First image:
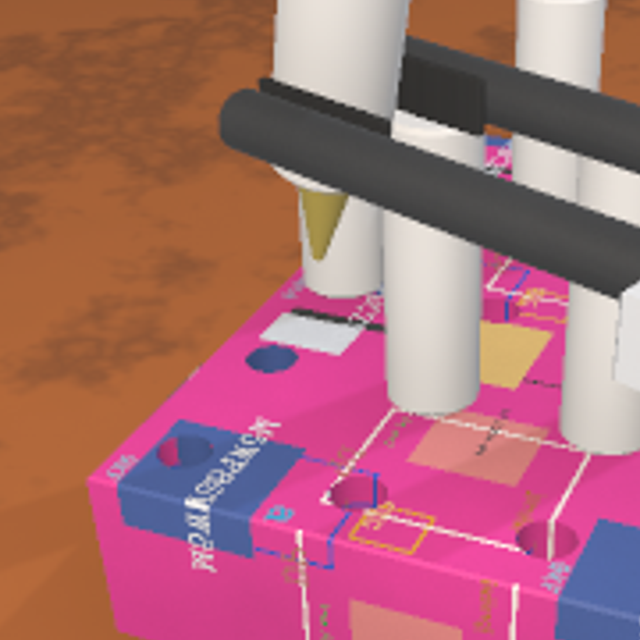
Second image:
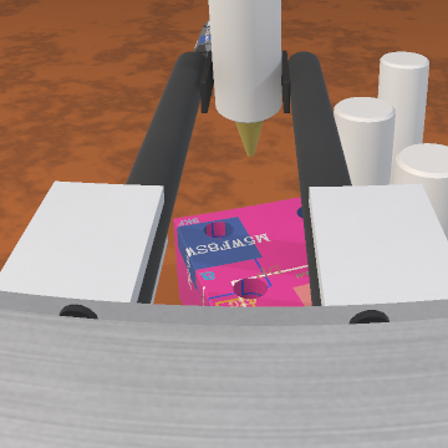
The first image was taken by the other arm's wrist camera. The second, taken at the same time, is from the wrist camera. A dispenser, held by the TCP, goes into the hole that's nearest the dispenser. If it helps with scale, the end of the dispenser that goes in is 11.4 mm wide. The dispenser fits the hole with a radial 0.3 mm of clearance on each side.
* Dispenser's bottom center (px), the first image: [318, 256]
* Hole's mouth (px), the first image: [358, 493]
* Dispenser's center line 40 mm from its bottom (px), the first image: [339, 46]
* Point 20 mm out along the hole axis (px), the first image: [354, 408]
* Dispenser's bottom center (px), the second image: [250, 154]
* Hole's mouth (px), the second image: [250, 288]
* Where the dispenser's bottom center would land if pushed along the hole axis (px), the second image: [251, 274]
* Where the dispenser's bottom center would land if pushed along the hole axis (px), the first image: [331, 477]

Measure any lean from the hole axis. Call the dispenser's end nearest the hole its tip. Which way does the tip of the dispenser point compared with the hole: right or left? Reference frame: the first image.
Left

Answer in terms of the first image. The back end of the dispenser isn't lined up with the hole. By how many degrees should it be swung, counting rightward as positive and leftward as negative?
-8°

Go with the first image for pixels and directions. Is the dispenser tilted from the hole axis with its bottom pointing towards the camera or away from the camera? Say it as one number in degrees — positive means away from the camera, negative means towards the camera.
10

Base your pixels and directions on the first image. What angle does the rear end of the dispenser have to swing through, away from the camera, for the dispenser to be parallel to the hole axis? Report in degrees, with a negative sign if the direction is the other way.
10

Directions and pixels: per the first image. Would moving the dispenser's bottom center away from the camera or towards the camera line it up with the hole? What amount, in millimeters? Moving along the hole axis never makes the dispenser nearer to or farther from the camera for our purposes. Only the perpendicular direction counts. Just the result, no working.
Towards, 6 mm

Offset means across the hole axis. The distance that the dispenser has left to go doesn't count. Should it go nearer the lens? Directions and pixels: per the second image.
Yes

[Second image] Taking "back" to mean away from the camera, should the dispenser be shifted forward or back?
forward
